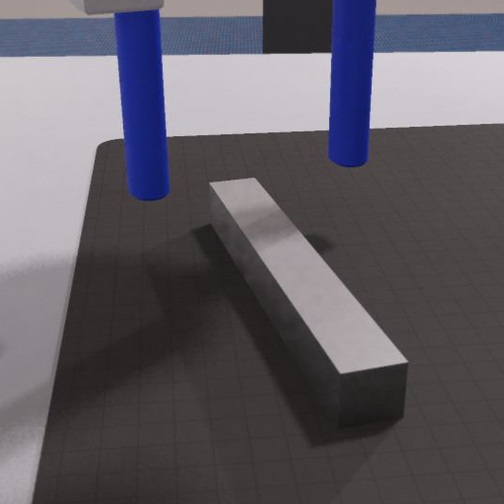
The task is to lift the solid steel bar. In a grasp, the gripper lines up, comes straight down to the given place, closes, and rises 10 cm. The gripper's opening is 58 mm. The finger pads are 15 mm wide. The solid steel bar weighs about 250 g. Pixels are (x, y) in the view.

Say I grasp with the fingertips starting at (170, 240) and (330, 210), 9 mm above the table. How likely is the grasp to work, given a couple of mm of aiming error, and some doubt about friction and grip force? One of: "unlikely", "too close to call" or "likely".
likely
